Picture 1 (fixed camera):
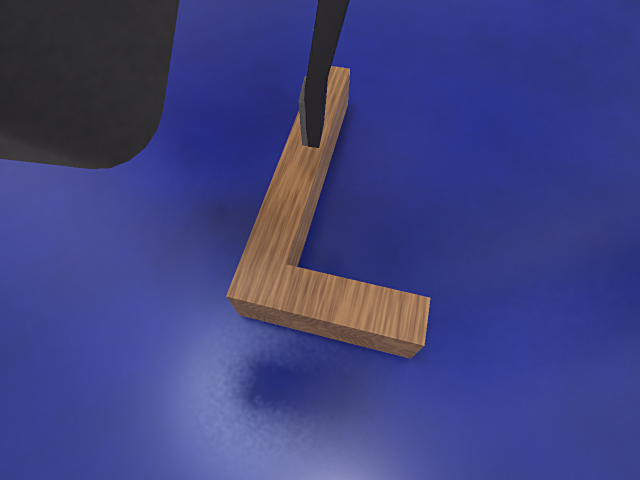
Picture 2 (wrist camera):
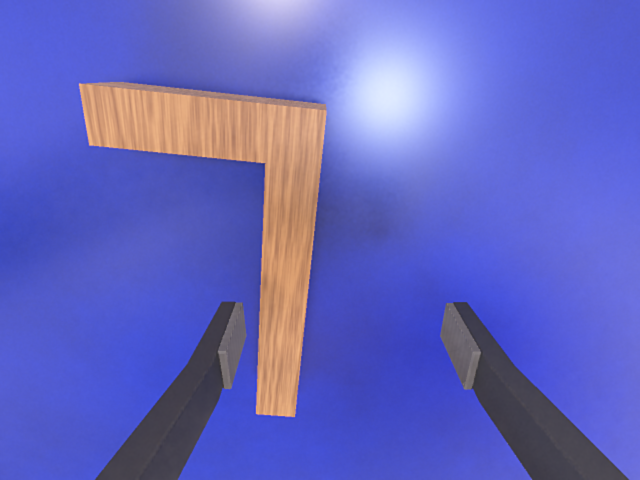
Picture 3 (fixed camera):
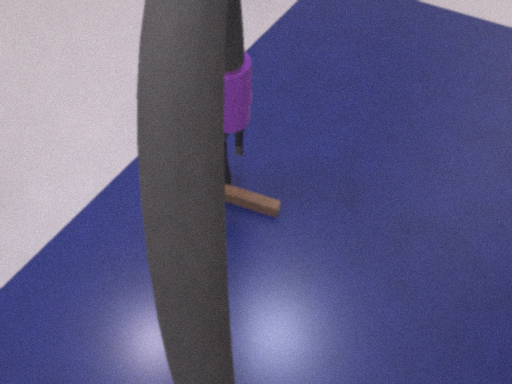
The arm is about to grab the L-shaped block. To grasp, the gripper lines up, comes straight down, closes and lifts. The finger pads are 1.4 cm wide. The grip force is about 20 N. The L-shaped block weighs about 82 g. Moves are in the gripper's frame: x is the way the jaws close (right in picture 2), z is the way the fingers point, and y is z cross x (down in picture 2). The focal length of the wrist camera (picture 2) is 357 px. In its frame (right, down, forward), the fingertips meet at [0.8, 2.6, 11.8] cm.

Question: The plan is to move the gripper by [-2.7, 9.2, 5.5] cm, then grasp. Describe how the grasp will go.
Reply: It's held firmly, and lifts cleanly.

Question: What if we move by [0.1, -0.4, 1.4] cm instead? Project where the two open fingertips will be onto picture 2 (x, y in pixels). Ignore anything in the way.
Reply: [252, 284] and [433, 284]

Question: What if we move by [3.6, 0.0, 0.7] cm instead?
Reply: [352, 306] and [540, 306]

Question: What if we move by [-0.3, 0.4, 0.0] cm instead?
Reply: [237, 328] and [431, 329]

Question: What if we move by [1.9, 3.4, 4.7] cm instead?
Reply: [308, 314] and [441, 315]

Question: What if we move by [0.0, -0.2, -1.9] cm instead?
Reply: [231, 354] and [464, 355]

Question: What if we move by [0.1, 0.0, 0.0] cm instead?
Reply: [247, 318] and [445, 319]

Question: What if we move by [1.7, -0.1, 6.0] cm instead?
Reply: [305, 239] and [440, 239]

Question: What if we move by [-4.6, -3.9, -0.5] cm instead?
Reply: [58, 212] and [299, 213]
